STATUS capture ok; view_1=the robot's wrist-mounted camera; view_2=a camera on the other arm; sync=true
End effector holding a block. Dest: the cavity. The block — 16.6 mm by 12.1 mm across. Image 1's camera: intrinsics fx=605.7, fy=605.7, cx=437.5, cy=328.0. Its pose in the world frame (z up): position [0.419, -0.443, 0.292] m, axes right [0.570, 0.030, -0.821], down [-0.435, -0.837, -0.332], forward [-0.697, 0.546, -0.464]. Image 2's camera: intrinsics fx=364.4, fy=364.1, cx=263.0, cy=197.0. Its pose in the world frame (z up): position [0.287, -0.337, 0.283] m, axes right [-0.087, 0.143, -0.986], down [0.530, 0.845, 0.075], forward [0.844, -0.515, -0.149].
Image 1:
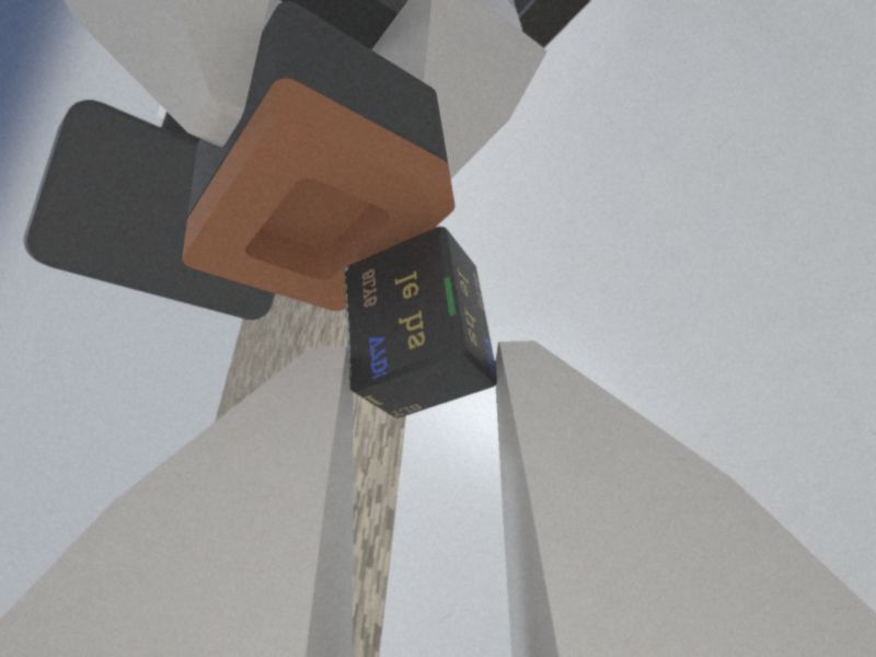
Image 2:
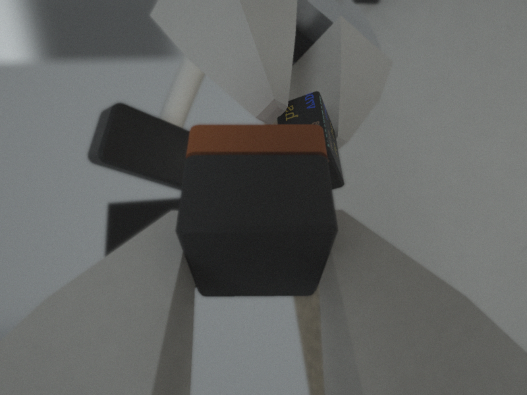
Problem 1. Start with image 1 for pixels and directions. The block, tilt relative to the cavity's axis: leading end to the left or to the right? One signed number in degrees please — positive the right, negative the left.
-0.5
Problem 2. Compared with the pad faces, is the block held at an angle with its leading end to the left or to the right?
Left
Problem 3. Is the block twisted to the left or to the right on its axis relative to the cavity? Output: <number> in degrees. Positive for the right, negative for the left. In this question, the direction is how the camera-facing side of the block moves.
24.4
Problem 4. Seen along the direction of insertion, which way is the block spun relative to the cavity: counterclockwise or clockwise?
It's spun clockwise.
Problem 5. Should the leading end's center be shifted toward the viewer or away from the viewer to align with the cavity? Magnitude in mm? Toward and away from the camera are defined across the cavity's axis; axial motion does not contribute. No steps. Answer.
5 mm toward
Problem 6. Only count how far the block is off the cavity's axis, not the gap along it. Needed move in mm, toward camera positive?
5 mm
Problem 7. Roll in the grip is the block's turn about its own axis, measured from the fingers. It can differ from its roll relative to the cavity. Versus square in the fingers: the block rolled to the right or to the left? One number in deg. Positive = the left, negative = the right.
27.2
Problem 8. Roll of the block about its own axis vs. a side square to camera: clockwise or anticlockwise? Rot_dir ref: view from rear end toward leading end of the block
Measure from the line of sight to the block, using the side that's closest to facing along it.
Anticlockwise
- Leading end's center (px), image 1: [411, 265]
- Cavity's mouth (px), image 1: [316, 234]
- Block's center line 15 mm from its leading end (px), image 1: [421, 352]
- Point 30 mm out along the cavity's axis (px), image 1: [318, 435]
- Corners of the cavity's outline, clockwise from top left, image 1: [303, 173], [395, 214], [326, 282], [240, 254]
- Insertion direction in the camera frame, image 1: [-0.11, -0.85, 0.51]
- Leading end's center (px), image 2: [313, 175]
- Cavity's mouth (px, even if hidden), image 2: [256, 174]
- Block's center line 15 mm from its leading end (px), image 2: [308, 132]
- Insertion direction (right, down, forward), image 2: [0.01, 0.82, -0.57]
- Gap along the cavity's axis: 2 mm
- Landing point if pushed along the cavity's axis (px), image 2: [314, 182]
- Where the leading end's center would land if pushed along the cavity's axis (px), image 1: [409, 253]
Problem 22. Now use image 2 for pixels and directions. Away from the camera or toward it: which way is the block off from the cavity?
away
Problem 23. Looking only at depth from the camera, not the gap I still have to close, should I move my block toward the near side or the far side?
Toward the near side.
